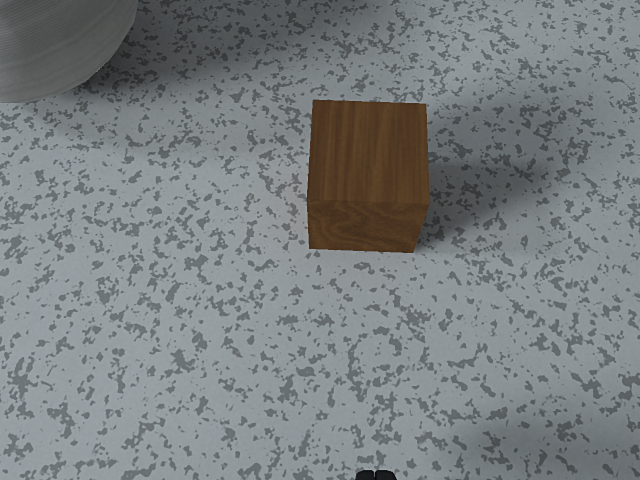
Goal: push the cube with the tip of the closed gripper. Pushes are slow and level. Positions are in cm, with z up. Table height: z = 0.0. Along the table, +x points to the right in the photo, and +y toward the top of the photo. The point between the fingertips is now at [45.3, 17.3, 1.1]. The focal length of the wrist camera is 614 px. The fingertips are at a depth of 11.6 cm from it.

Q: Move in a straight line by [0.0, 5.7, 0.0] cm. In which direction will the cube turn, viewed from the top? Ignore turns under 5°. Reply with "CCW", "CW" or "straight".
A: straight
